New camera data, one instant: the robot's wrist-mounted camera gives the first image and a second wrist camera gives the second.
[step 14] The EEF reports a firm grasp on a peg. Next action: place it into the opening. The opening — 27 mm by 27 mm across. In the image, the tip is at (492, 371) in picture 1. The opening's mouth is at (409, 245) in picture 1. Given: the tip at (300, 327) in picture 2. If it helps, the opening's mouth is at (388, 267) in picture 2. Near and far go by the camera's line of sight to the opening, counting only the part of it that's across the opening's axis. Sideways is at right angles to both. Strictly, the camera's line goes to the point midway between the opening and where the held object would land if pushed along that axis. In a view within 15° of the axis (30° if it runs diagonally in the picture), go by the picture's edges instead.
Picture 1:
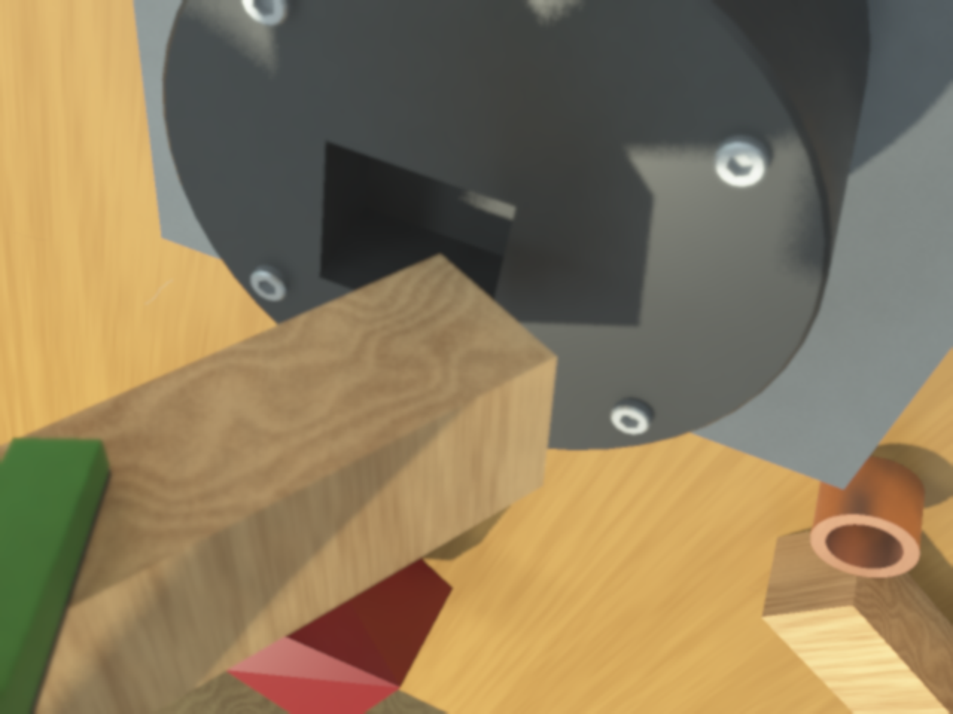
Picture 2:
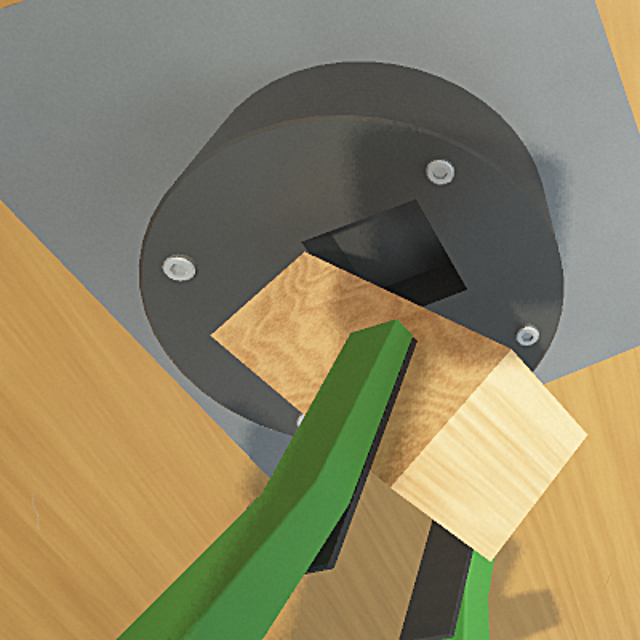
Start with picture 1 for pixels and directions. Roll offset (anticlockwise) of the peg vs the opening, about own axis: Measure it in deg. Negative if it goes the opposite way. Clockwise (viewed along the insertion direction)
+10.2
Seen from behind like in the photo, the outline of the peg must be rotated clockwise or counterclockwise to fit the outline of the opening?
clockwise
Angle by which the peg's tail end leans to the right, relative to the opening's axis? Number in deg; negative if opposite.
-33.2
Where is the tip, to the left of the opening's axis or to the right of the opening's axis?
right
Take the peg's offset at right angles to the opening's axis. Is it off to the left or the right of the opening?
right
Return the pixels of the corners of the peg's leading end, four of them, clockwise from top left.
(440, 254), (556, 356), (543, 485), (439, 383)
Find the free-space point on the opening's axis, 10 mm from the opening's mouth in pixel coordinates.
(382, 292)
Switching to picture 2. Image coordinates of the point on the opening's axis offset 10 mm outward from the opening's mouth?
(385, 289)
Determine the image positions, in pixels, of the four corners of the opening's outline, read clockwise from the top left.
(301, 241), (416, 199), (467, 289), (363, 329)
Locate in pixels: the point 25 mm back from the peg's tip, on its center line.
(350, 360)
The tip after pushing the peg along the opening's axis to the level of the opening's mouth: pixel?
(312, 290)
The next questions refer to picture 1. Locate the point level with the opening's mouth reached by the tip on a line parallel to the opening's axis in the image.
(527, 294)
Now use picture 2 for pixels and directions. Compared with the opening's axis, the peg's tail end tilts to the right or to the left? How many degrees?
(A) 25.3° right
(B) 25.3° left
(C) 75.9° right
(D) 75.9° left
A
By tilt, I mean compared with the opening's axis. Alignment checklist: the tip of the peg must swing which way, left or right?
right
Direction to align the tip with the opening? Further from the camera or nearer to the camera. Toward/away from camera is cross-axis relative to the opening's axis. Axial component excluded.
nearer
